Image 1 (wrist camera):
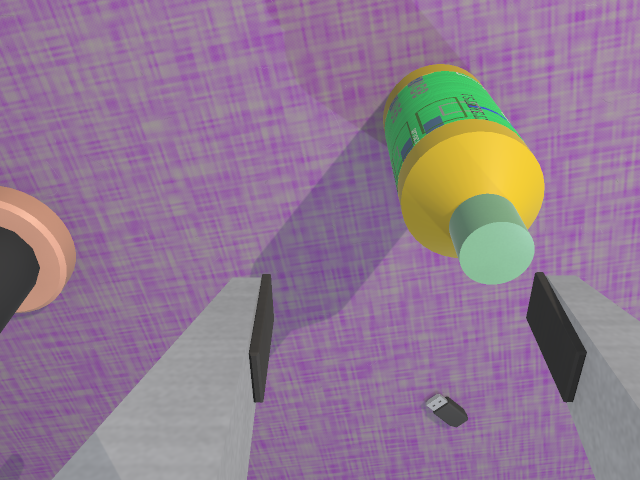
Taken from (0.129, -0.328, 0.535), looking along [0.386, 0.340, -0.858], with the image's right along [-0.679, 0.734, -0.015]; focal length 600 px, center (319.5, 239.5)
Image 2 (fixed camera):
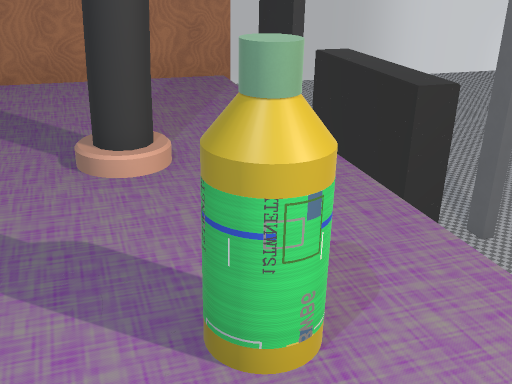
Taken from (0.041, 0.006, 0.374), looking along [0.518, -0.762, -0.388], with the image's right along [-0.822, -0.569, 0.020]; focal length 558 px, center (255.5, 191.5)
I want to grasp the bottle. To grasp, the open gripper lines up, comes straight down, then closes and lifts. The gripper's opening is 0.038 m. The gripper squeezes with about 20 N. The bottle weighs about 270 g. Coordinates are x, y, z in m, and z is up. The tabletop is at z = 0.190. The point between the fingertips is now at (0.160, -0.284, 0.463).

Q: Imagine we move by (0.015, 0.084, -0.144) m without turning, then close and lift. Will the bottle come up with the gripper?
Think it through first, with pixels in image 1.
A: Open fingertips: (431, 223) and (524, 222)
Their height above the table: 0.129 m
Way in: clear.
The fingers overlap it by 0.024 m from their tips.
Width at the pads: 0.028 m
Once gripped, the pads press on it head-on.
Weight: about 270 g
Center of mass: (454, 159), 0.000 m horizontally from the middle of where it's gripped
The pads can hold that.
Answer: Yes.
